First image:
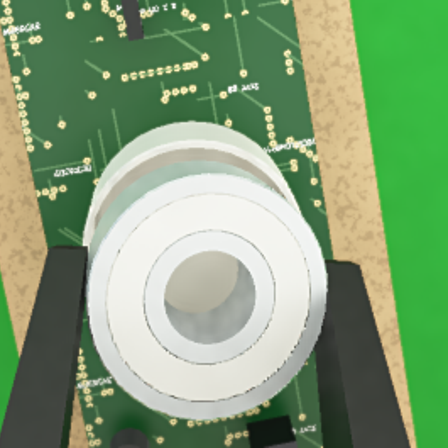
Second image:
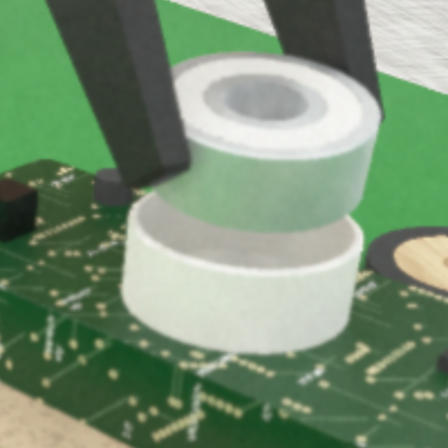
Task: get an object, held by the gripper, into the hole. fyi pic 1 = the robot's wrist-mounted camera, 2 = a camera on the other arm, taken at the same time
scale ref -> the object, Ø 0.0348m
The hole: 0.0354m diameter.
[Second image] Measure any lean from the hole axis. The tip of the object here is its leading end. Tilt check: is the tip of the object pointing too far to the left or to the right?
left
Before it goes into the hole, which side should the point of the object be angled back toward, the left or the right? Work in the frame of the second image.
It should be angled back toward the right.
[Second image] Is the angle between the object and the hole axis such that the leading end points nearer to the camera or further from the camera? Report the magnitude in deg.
Further, 8.9°
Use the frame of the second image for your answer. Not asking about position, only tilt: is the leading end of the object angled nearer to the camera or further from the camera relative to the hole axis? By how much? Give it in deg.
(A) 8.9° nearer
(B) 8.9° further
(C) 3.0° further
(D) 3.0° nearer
B
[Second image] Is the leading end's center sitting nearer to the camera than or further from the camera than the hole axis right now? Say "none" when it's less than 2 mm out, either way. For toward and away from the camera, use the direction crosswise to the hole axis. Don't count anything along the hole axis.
none
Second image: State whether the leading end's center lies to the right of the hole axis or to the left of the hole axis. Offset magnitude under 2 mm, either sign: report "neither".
neither
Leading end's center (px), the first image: [197, 270]
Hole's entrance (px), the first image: [195, 250]
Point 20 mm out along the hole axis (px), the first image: [201, 304]
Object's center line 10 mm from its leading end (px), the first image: [207, 291]
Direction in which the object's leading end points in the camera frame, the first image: [-0.15, 0.00, 0.99]
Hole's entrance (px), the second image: [245, 222]
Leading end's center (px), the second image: [252, 174]
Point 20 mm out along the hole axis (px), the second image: [262, 103]
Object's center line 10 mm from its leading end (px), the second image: [262, 117]
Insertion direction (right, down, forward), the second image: [-0.03, 0.86, 0.51]
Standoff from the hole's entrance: 8 mm
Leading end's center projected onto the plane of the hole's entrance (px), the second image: [245, 222]
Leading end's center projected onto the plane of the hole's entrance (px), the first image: [194, 250]
